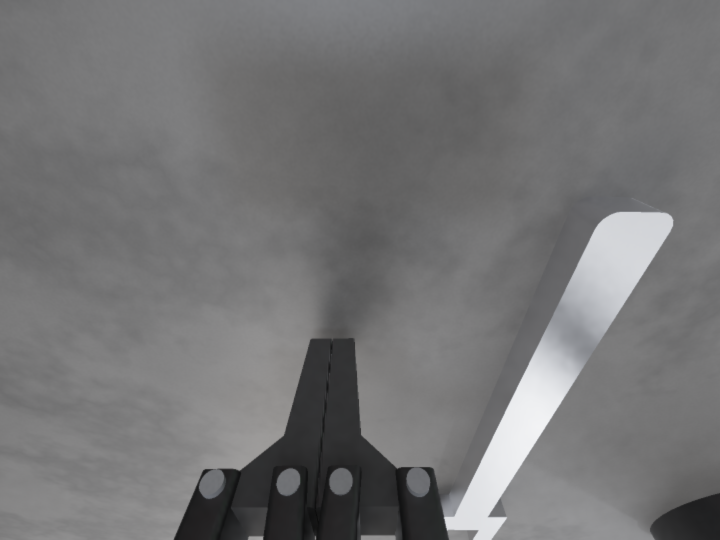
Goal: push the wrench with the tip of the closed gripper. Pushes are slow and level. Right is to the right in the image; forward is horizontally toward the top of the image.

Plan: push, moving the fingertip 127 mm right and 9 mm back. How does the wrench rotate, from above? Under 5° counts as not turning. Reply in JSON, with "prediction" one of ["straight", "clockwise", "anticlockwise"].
{"prediction": "clockwise"}

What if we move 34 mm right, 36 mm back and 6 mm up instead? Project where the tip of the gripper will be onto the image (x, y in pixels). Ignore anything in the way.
(427, 432)

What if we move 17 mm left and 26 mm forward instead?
(270, 291)

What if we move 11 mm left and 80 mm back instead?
(318, 471)

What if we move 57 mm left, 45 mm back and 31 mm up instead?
(158, 523)
